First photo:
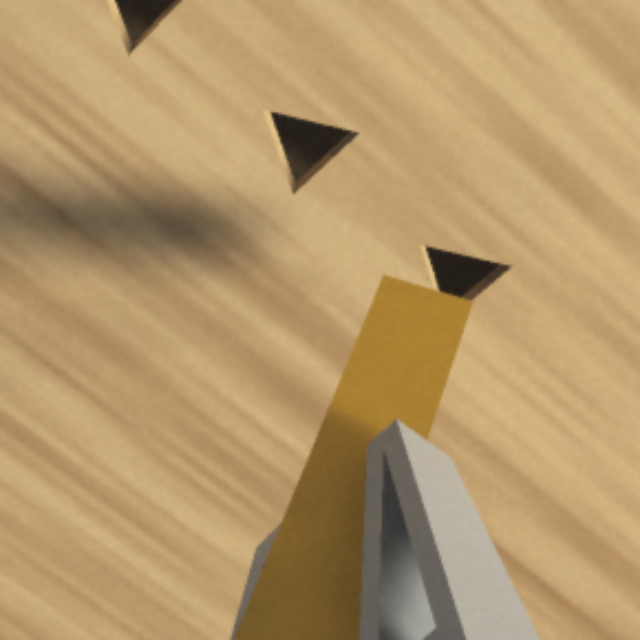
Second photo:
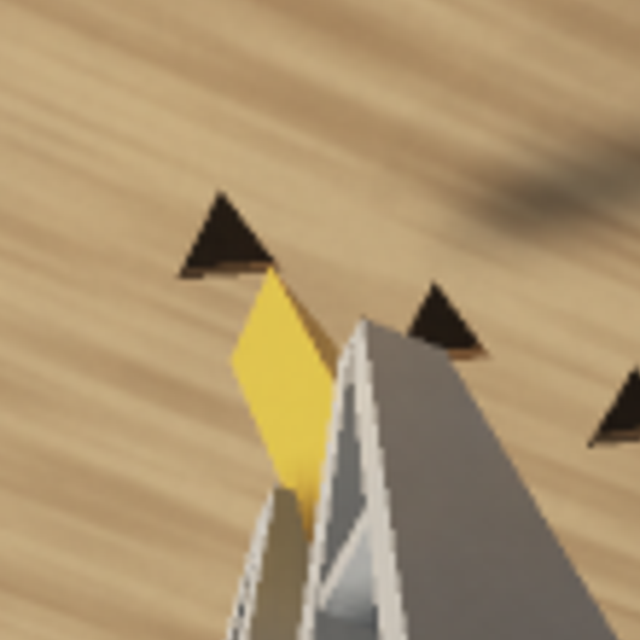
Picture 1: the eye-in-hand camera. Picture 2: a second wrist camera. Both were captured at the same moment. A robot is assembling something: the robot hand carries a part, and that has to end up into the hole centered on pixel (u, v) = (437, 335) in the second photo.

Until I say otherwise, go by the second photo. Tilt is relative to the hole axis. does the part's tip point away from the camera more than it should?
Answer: yes

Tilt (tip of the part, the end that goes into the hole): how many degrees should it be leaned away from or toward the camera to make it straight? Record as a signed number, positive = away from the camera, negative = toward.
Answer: -2°

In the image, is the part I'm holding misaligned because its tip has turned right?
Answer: No

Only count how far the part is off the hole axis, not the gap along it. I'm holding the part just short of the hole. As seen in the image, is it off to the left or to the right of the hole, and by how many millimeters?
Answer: To the left, 11.4 mm

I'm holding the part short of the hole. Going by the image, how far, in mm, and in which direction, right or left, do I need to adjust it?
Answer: 11.4 mm, right

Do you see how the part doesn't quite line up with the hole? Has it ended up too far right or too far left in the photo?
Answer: It's ended up too far left.

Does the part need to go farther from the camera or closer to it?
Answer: Farther from the camera, by 7.6 mm.

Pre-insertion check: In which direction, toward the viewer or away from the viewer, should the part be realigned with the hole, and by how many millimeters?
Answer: Away from the viewer, 7.6 mm
